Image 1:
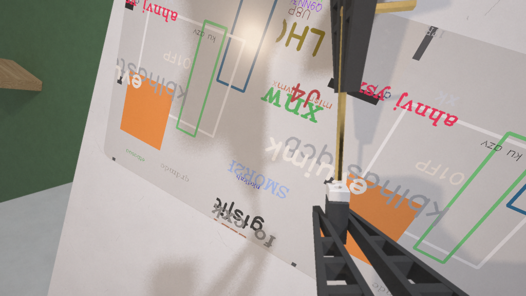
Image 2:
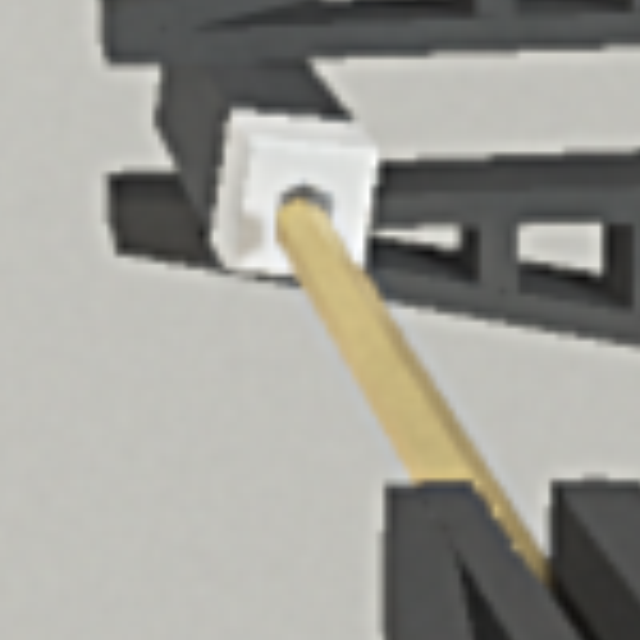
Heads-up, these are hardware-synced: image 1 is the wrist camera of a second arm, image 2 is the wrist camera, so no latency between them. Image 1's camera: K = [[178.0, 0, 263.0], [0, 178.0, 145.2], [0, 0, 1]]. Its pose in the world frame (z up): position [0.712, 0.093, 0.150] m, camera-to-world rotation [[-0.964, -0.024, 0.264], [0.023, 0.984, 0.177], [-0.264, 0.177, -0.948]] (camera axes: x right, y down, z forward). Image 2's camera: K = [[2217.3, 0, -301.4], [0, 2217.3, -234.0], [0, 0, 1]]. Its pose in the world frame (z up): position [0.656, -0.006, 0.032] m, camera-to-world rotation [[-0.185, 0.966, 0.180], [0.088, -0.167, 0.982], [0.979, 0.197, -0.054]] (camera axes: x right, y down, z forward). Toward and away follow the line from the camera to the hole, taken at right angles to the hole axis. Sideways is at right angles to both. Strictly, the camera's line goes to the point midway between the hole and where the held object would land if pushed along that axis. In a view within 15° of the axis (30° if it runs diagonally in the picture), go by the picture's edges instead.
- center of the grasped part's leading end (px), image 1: x=338, y=179
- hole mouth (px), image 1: x=337, y=186
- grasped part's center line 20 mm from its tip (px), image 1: x=340, y=136
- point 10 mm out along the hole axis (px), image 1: x=339, y=166
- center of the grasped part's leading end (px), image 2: x=298, y=223
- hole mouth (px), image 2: x=303, y=212
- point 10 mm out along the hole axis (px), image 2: x=345, y=278
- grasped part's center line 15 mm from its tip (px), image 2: x=365, y=334
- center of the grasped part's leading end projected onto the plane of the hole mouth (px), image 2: x=287, y=205
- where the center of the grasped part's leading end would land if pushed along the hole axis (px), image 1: x=338, y=185
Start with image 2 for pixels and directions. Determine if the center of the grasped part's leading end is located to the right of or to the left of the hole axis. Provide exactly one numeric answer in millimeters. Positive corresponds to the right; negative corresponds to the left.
-1
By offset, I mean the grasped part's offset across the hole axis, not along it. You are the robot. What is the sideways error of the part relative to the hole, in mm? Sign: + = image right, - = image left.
-1 mm
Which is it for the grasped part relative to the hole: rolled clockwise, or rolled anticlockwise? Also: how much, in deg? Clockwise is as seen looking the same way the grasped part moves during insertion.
Unclear from this view: probably between 5.0 degrees clockwise and 24.0 degrees anticlockwise. I'd look again from closer, or from another side.
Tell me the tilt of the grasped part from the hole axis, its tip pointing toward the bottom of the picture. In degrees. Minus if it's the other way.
-0.9
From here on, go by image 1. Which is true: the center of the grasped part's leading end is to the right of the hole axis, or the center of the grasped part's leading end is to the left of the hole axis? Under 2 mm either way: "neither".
neither
